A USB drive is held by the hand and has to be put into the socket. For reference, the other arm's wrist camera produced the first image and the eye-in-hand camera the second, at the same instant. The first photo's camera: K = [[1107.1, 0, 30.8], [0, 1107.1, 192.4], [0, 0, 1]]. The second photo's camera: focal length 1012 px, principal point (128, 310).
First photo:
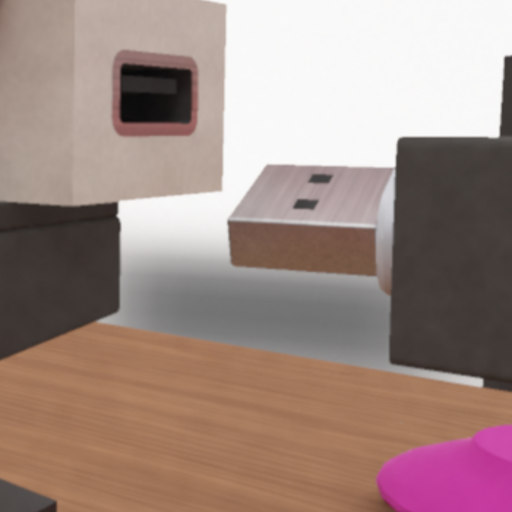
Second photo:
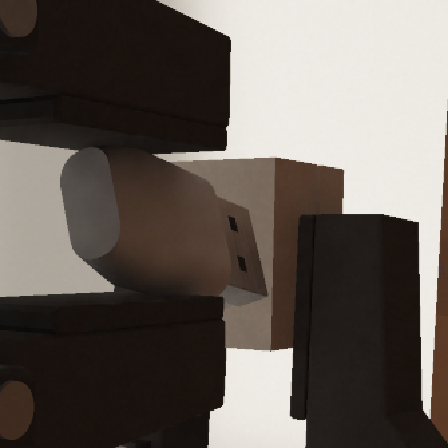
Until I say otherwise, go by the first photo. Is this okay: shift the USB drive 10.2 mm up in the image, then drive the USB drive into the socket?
No. Swing the USB drive's rear end 10° toward the camera, pivoting on its tip. Turn it 21° clockwise, as seen from its rear end. Then make that move, and slide it straight in.

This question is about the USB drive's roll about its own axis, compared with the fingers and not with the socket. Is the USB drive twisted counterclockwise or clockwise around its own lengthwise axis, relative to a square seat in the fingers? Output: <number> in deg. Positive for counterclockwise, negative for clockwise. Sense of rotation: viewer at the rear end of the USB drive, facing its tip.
21
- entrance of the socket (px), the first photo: (157, 94)
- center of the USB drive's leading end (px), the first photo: (248, 212)
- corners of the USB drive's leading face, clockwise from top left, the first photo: (265, 162), (268, 207), (230, 267), (225, 218)
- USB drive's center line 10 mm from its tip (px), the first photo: (367, 218)
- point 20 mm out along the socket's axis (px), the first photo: (373, 93)
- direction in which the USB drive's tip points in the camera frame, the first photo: [-0.89, -0.04, 0.46]
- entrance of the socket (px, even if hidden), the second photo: (213, 253)
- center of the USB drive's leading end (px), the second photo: (243, 257)
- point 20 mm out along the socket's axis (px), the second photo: (131, 253)
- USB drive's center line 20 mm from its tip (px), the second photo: (158, 227)
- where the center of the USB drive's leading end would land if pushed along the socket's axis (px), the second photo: (278, 257)
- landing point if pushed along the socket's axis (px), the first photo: (153, 206)

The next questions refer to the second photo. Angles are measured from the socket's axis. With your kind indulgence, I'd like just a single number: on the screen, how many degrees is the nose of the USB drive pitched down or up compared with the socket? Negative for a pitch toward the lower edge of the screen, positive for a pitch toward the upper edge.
-10°
